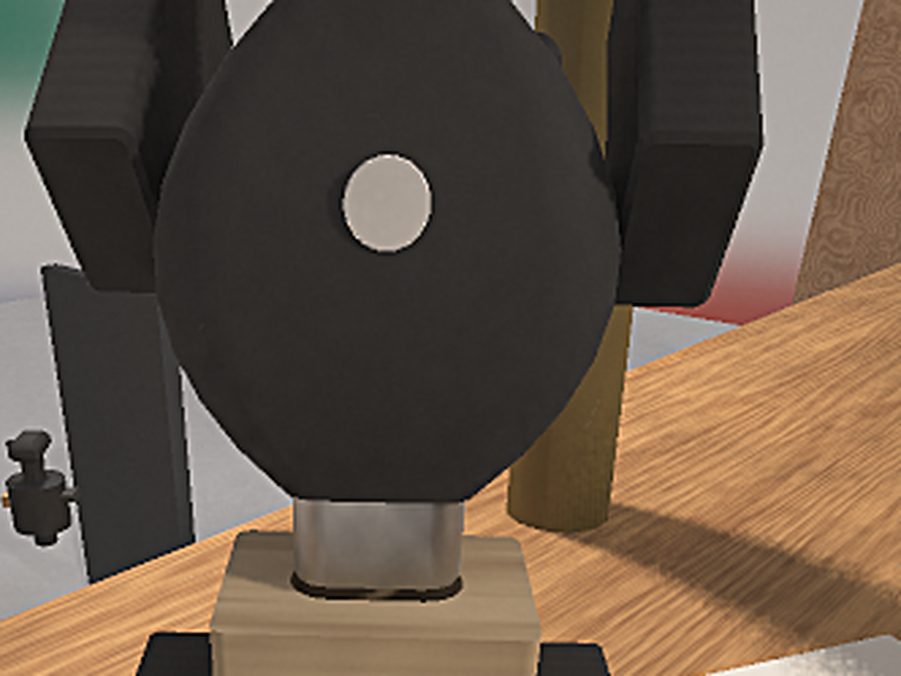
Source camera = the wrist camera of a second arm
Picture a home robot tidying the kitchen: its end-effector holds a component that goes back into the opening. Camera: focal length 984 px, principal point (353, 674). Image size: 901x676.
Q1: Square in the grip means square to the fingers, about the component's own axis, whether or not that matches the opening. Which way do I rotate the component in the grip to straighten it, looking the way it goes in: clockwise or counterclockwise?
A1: clockwise

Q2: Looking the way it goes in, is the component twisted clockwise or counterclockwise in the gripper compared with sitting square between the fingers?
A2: It's twisted counterclockwise in the gripper.

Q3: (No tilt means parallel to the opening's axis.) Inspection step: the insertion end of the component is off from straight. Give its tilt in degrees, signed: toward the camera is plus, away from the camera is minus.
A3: 7°

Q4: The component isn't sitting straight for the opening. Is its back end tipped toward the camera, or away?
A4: Away

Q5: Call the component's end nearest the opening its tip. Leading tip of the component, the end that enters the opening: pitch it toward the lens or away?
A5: Away
